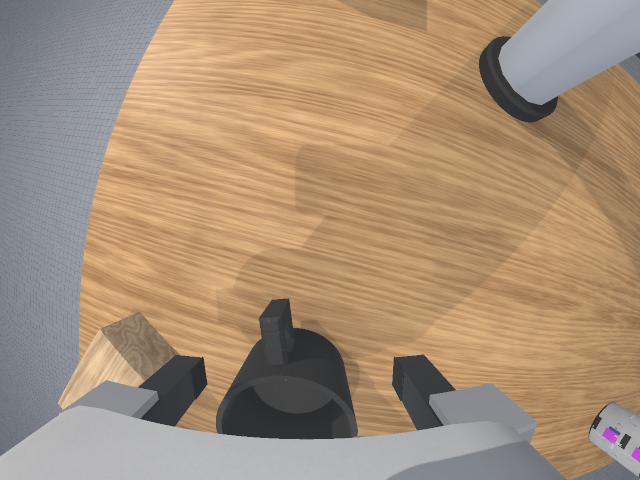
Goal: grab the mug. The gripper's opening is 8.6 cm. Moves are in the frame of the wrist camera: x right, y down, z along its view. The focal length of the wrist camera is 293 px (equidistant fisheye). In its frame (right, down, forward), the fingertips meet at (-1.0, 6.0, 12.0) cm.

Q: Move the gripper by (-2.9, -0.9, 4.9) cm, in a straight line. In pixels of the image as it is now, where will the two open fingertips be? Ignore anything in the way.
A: (190, 322) and (326, 324)

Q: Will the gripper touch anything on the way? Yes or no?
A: No

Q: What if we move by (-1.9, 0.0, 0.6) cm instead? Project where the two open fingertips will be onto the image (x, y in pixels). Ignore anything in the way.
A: (175, 361) and (349, 367)

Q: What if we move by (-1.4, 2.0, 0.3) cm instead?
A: (186, 400) and (358, 407)

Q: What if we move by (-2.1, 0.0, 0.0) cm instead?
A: (167, 365) and (347, 373)

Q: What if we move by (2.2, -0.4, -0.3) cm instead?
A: (249, 371) and (441, 362)
